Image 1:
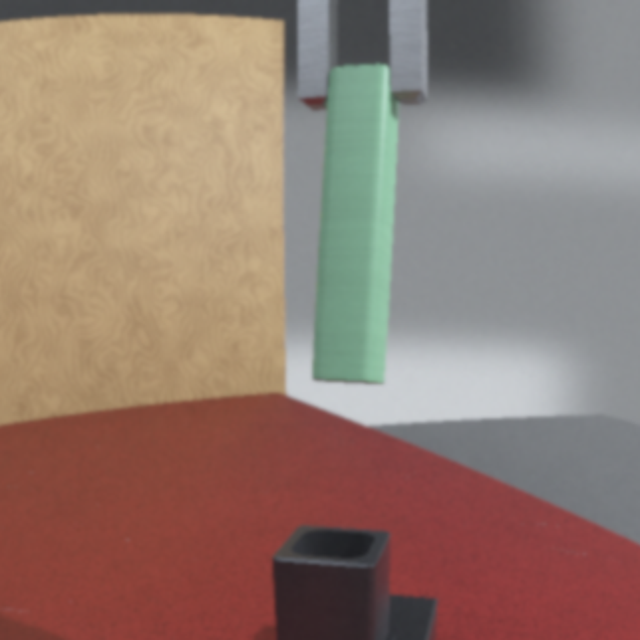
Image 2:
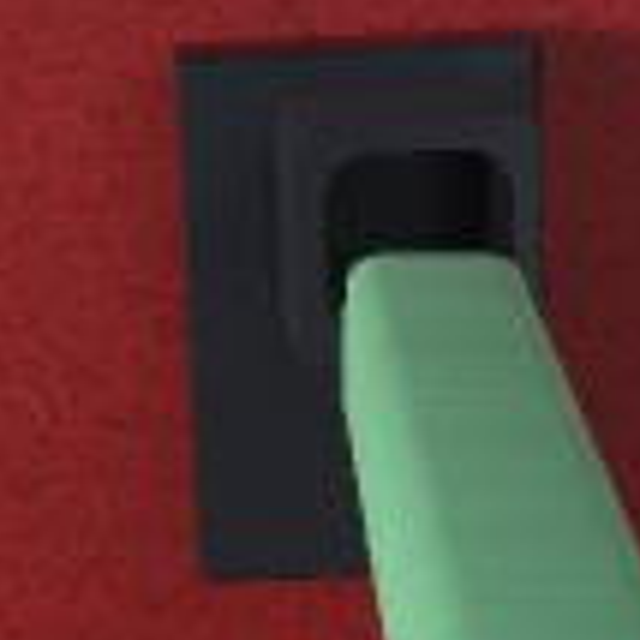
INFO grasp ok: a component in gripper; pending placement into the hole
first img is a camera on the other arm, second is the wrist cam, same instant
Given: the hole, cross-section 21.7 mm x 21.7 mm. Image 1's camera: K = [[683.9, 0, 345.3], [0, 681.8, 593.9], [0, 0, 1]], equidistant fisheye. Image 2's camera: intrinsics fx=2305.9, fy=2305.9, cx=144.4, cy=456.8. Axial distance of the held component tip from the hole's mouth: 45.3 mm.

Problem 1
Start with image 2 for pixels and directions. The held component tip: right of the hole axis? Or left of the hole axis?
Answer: left

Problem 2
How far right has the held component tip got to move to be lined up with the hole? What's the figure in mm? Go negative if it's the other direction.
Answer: 4.1

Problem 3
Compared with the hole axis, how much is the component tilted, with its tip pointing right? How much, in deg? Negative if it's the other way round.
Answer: 1

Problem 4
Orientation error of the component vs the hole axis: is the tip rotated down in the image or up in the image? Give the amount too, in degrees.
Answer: up, 8 degrees

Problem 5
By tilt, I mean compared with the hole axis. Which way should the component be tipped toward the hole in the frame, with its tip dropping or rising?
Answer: dropping

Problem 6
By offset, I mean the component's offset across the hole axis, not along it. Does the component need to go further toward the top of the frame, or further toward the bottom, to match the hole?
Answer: Further toward the top
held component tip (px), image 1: (348, 382)
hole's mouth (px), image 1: (333, 543)
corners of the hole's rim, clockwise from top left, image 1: (307, 528), (378, 533), (364, 560), (285, 554)
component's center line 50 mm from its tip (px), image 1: (358, 201)
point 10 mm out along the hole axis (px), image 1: (333, 509)
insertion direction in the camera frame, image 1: [0.00, 0.91, 0.42]
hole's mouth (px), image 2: (419, 245)
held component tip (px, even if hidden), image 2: (432, 337)
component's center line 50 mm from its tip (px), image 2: (496, 560)
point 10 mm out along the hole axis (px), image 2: (430, 259)
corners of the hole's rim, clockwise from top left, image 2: (322, 155), (513, 146), (514, 333), (327, 342)
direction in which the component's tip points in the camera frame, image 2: [0.02, -0.39, 0.92]
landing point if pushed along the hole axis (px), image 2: (383, 259)
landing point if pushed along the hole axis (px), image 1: (349, 542)
